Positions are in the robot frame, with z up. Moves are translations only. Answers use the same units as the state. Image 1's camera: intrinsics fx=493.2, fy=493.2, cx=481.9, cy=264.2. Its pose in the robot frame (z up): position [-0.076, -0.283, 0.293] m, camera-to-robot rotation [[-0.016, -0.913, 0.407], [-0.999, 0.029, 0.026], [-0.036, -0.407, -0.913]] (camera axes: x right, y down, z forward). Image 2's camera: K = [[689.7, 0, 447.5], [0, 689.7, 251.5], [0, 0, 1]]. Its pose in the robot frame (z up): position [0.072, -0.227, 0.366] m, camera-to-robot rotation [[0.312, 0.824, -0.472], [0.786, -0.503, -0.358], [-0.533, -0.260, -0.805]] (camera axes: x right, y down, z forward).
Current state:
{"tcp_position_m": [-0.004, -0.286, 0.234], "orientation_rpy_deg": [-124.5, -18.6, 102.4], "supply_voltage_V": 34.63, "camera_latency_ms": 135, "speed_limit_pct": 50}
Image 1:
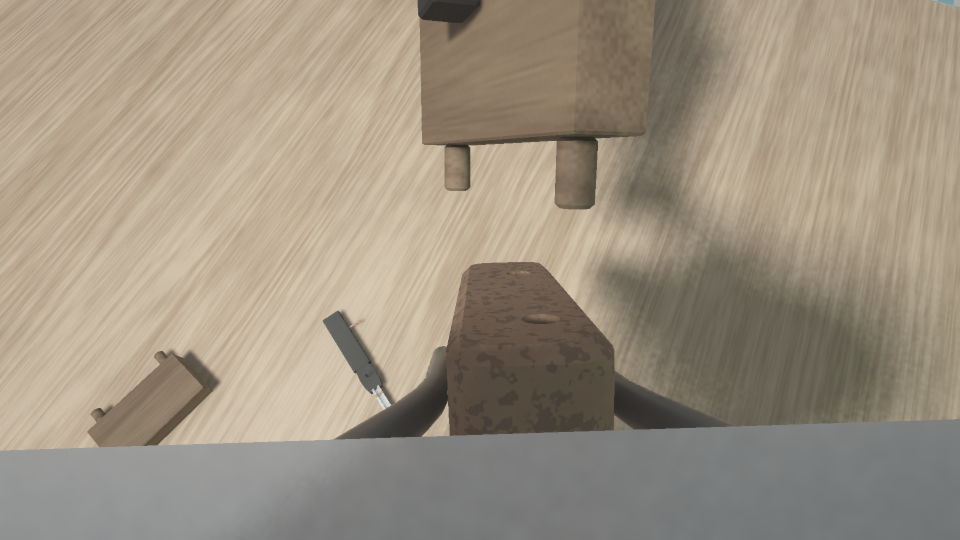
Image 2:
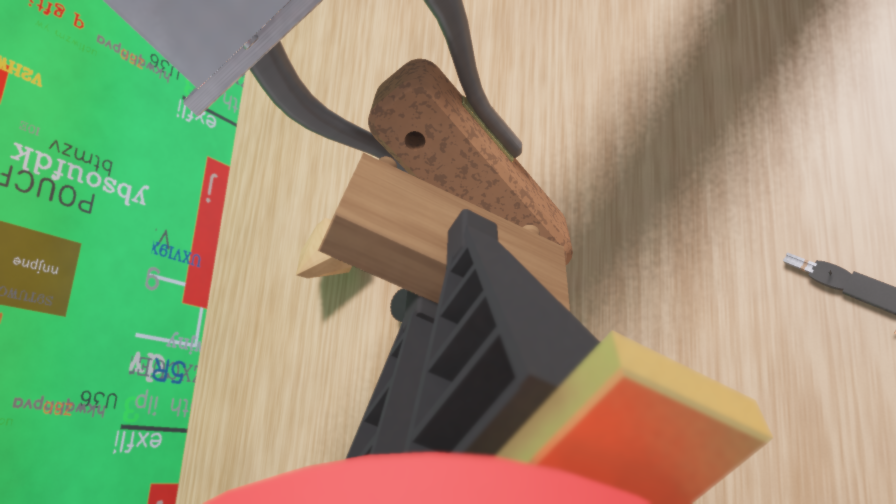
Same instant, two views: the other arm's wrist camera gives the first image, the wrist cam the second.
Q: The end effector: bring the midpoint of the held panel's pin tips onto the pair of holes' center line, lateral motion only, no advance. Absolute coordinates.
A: [0.000, -0.290, 0.228]
